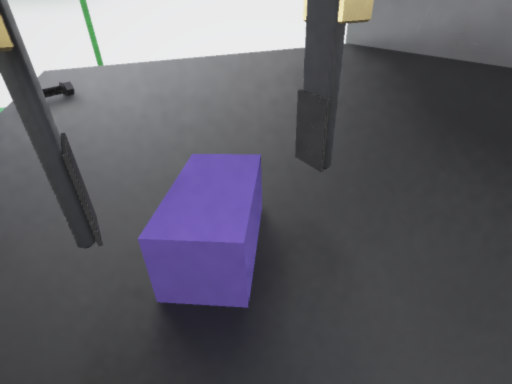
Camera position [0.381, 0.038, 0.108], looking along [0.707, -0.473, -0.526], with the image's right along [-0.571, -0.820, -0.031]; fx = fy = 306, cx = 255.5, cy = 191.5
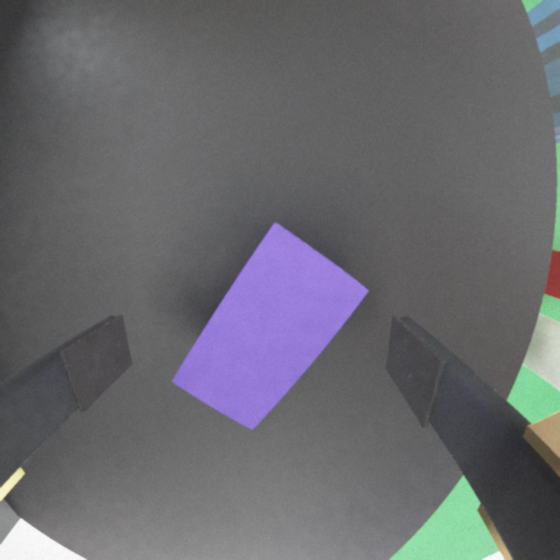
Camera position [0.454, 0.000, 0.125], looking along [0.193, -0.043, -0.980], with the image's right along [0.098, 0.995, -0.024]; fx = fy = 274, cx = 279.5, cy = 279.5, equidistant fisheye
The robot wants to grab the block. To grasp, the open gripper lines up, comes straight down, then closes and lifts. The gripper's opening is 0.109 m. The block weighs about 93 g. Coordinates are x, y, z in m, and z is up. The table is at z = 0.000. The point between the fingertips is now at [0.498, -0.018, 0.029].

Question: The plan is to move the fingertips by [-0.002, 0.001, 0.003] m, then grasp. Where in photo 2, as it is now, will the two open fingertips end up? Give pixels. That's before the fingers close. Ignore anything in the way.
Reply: [125, 339] and [394, 341]

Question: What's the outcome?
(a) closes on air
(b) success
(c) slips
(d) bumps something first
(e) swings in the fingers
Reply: b

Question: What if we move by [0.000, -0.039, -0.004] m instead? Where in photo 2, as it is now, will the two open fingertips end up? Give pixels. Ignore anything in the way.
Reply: [73, 336] and [290, 349]

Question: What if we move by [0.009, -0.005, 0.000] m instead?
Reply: [124, 358] and [375, 363]

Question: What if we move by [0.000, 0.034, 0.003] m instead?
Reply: [197, 342] and [463, 333]
